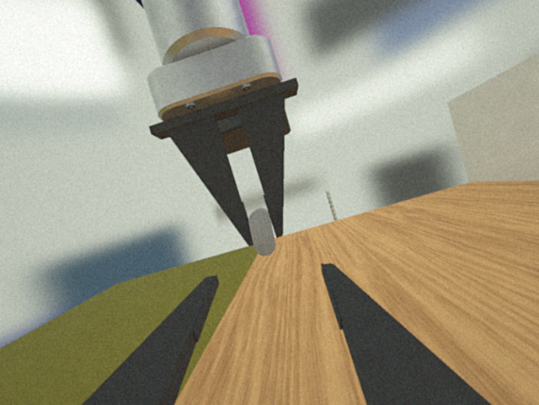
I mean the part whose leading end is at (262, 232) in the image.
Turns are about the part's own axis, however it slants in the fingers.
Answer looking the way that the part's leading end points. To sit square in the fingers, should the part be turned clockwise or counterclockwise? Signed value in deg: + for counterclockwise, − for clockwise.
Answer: -5
